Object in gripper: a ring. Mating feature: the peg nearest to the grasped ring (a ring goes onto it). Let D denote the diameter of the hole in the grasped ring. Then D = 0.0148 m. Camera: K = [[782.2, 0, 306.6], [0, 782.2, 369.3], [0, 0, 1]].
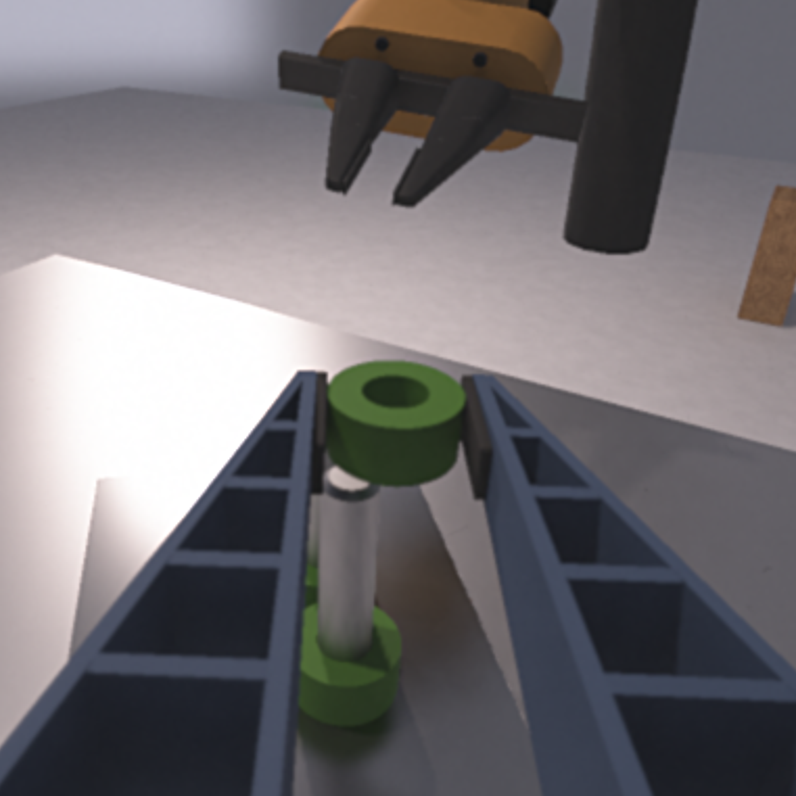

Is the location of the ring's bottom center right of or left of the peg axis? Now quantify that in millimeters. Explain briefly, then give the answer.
Bottom at (391, 448), peg at (350, 476)
Gap along the axis ≈ 7.8 mm
Pushed straight on, it lands at (389, 477)
Its miss has a component of 39.1 px right
Scale that way ≈ 4.36 px/mm
Offset = 39.1 / 4.36 = 9.0 mm
Answer: Right, 9.0 mm
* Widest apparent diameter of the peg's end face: 44 px
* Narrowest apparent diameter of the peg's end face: 26 px
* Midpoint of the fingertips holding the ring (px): (392, 396)
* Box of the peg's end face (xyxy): [328, 463, 372, 489]
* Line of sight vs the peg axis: 54°
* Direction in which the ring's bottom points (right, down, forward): [0.00, 0.88, 0.47]
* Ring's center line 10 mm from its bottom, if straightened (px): (394, 410)
